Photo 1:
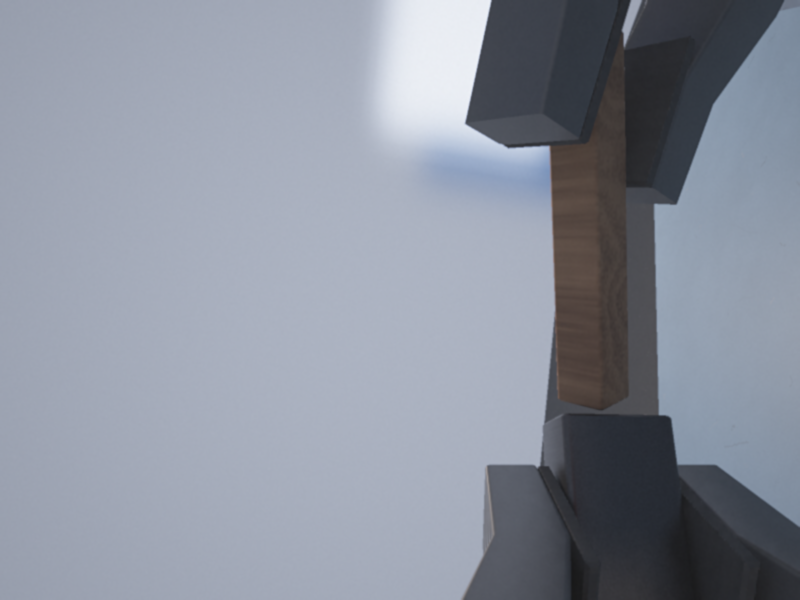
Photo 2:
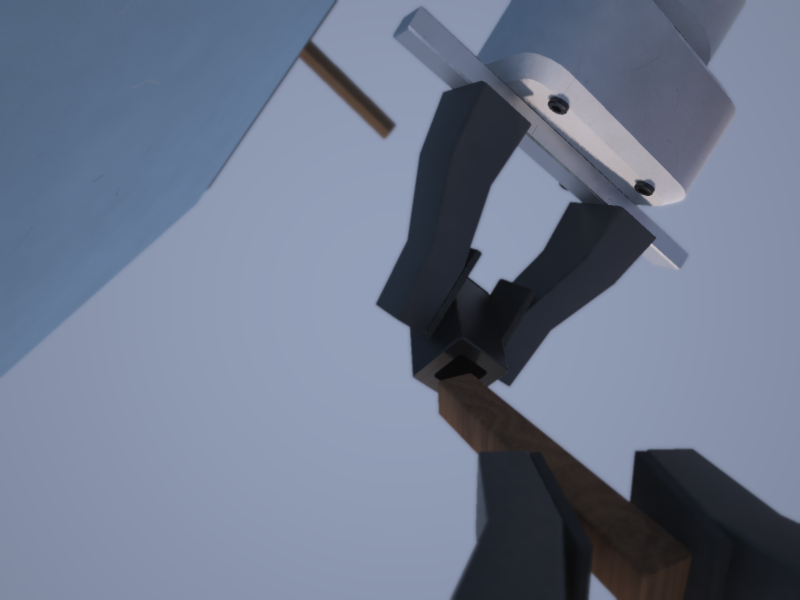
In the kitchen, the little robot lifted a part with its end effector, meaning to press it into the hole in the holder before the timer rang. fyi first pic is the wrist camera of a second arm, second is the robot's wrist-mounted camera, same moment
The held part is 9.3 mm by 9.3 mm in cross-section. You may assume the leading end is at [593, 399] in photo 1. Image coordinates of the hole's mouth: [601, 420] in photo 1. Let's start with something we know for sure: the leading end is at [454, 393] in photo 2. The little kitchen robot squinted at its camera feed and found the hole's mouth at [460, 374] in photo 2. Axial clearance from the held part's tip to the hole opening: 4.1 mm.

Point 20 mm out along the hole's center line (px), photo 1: [591, 311]
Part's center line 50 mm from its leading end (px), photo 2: [602, 529]
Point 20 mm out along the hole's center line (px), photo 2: [471, 440]
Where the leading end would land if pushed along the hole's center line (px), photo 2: [452, 381]
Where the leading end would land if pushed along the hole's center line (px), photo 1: [595, 421]
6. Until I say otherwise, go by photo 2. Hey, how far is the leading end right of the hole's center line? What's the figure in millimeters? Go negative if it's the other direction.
-2
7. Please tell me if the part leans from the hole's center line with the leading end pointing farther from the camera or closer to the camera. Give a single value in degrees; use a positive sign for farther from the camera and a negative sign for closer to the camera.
14.5
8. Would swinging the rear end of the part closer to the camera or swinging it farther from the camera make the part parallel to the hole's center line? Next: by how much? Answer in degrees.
Farther, 14.5°
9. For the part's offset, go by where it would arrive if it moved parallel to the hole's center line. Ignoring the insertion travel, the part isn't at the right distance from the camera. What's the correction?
Bring it closer to the camera.
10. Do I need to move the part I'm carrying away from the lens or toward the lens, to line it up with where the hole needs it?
I need to move it toward the lens.
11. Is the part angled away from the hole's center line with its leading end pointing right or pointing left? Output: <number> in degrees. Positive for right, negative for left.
-24.6
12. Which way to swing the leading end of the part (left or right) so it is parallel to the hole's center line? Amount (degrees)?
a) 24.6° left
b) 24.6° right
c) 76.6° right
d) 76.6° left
b
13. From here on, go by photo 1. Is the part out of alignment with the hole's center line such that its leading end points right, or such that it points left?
Left
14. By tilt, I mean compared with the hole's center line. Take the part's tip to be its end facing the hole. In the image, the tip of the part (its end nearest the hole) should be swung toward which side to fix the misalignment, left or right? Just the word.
right
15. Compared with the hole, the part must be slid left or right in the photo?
Right
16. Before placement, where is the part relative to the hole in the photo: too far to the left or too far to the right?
It's too far to the left.
